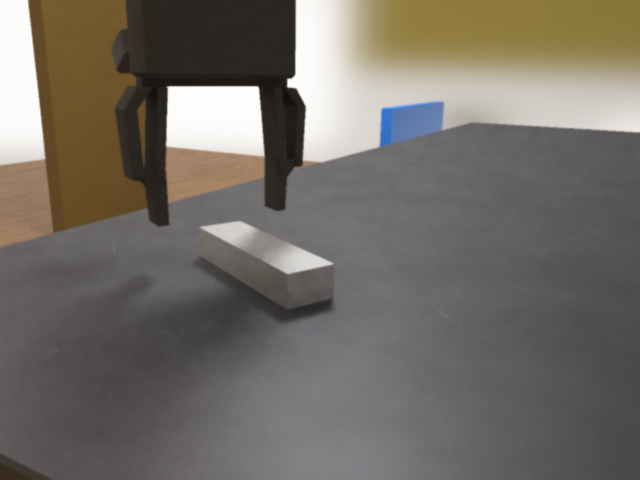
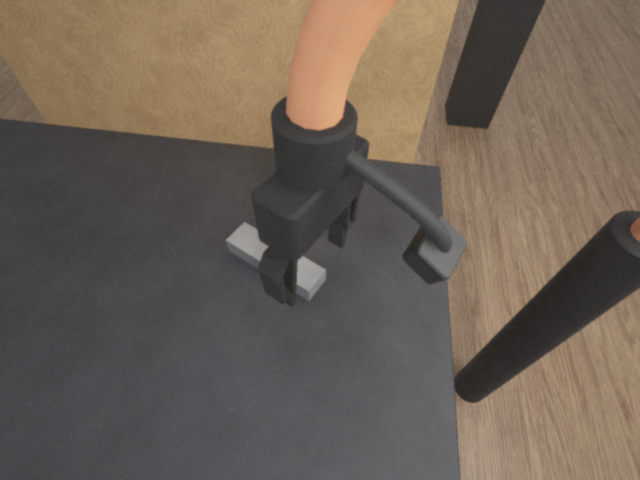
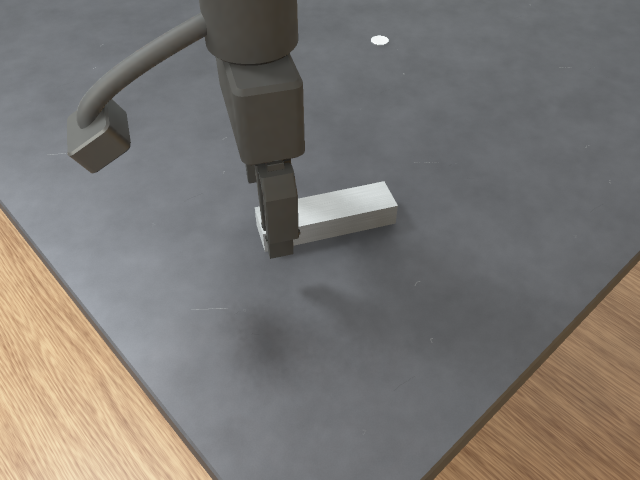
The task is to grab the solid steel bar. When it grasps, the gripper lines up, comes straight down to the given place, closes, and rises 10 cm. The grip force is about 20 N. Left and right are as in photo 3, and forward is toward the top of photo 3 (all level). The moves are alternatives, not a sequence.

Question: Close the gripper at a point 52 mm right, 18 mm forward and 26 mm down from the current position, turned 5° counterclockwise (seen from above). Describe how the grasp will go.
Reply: It's held firmly, and lifts cleanly.

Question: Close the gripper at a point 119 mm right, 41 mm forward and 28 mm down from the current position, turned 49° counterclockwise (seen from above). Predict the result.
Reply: It slips out as the fingers close.

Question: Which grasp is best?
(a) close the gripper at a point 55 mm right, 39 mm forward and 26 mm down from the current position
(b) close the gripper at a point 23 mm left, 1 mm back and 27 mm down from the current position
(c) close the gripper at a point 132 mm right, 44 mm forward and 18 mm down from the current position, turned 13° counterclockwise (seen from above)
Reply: (a)
